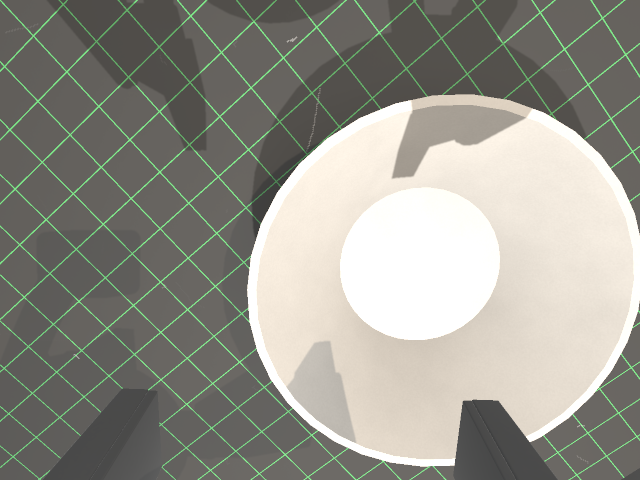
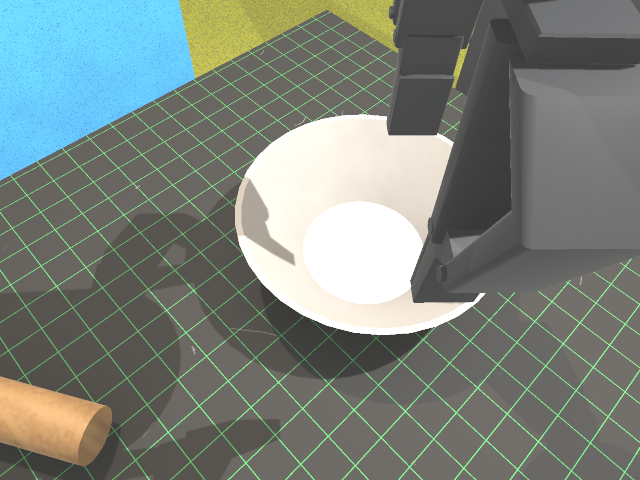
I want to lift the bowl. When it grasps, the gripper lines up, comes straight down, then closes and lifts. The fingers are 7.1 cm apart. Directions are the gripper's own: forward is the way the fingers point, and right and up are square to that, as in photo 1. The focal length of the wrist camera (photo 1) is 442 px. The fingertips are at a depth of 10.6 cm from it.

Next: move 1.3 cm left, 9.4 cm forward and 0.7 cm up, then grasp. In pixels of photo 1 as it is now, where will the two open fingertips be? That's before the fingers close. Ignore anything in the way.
(204, 274) and (365, 279)

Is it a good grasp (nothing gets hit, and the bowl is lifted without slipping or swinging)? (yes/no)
no
